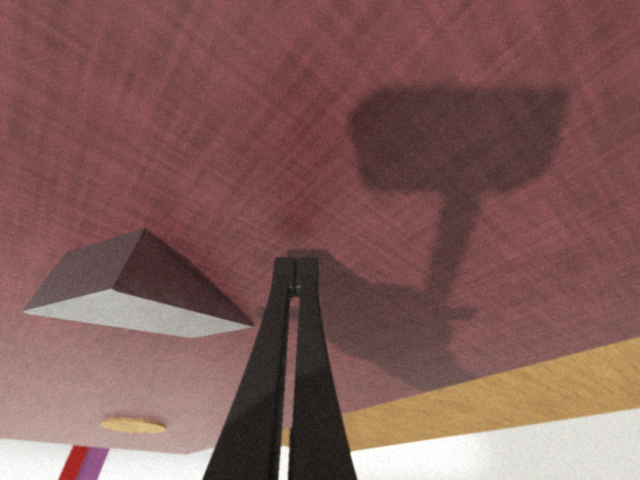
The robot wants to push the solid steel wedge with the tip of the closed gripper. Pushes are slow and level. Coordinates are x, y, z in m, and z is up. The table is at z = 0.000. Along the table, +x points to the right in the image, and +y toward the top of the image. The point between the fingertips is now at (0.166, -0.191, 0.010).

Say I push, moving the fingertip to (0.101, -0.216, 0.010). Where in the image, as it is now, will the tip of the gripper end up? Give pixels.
(172, 292)

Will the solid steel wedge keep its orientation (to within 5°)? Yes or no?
Yes
